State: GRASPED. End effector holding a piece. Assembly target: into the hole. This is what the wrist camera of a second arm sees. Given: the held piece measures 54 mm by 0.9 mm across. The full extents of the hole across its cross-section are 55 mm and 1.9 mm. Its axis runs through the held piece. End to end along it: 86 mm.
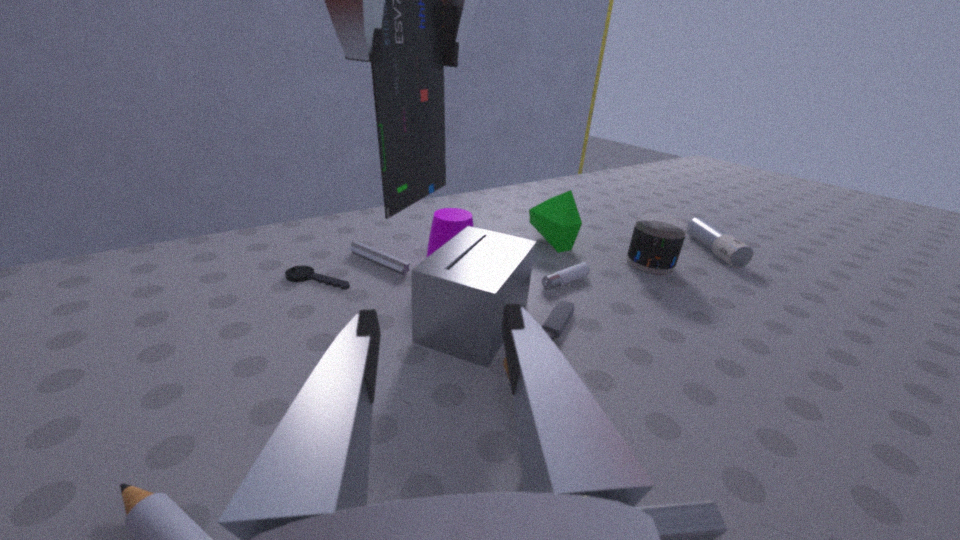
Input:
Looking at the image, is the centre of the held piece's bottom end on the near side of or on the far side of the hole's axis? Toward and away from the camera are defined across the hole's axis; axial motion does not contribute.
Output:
Near side

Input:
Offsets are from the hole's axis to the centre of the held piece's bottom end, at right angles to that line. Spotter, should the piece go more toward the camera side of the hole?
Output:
No

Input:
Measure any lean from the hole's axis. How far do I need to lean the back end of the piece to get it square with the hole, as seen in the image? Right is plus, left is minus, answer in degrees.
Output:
3°

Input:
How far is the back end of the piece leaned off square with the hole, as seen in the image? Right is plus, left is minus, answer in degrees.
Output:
-3°

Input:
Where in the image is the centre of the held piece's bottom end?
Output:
(419, 200)

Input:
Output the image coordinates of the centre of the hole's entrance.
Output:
(468, 250)

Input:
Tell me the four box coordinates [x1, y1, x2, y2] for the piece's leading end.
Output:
[387, 185, 444, 218]

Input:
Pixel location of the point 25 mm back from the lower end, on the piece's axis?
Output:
(416, 146)

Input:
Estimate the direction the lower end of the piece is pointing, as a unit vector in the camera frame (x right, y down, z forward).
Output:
[-0.02, 0.88, 0.48]

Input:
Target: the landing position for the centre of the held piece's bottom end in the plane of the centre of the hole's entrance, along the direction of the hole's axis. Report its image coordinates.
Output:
(419, 272)

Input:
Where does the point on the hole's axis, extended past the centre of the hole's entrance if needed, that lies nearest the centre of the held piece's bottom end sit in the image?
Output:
(472, 185)
